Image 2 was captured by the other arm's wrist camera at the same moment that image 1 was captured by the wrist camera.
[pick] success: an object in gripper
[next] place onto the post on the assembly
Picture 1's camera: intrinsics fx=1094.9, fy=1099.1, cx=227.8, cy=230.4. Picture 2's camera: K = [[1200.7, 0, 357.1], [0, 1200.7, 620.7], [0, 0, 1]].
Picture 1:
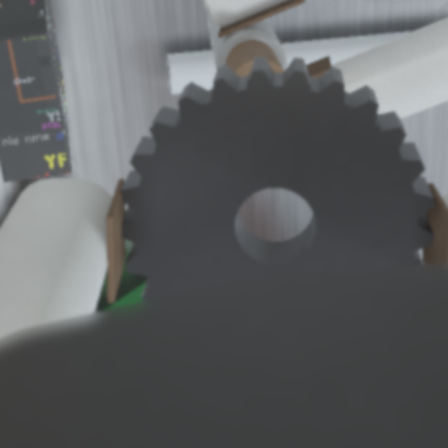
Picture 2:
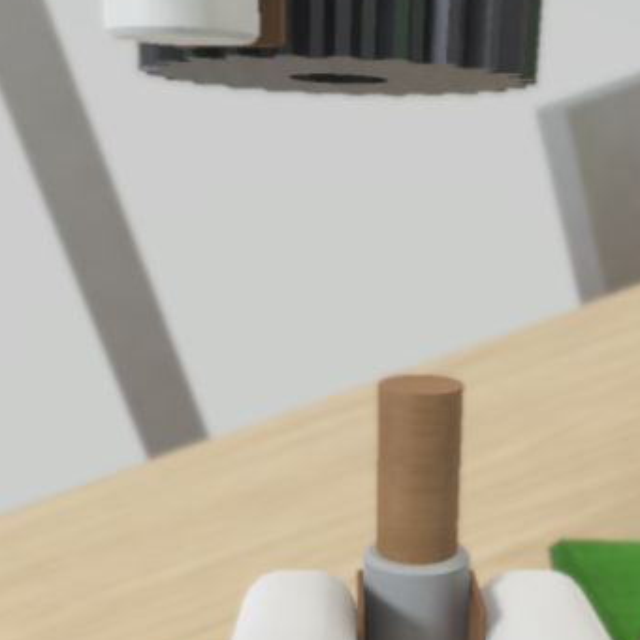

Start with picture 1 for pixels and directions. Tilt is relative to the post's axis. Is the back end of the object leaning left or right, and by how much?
Left, 5.6°
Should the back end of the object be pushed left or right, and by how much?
Right, 5.6°
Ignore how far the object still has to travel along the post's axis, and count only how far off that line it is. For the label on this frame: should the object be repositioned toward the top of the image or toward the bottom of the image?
Top
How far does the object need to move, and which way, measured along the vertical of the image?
8 mm toward the top
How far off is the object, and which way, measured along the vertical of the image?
8 mm toward the bottom
